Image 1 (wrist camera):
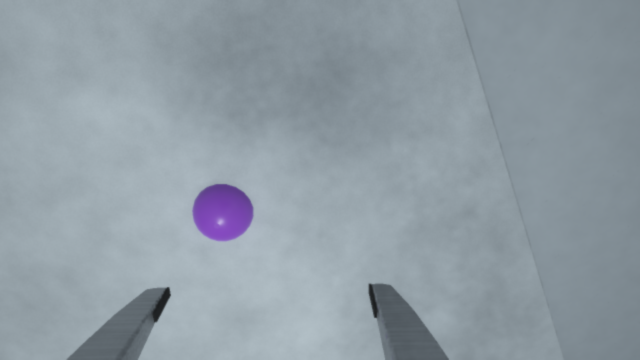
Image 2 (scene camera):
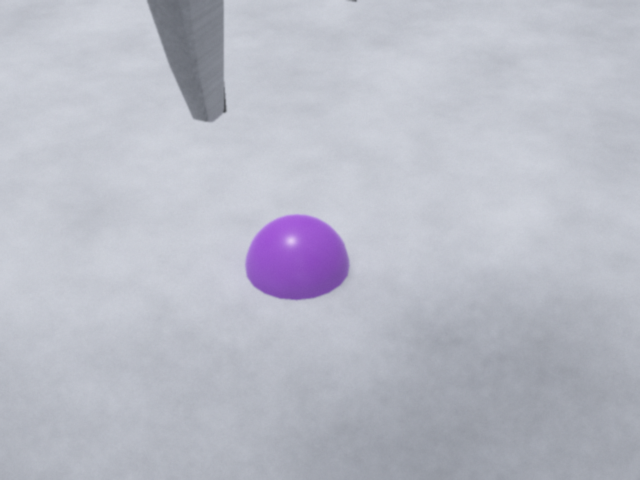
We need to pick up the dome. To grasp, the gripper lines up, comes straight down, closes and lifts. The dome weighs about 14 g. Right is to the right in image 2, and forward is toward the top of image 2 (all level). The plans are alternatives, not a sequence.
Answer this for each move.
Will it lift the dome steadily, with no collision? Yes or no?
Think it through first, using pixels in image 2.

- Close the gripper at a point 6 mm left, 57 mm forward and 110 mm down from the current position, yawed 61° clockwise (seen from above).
Open fingertips: (191, 241) and (387, 231)
Their height above the table: 14 mm
Way in: clear.
The fingers overlap it by 8 mm from their tips.
They meet a corner or a slope.
That's too steep for friction to hold.
Answer: No

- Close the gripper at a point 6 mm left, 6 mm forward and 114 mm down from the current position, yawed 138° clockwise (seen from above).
Open fingertips: (261, 259) and (317, 402)
Their height above the table: 11 mm
Way in: a finger hits the dome at (262, 241).
Answer: No
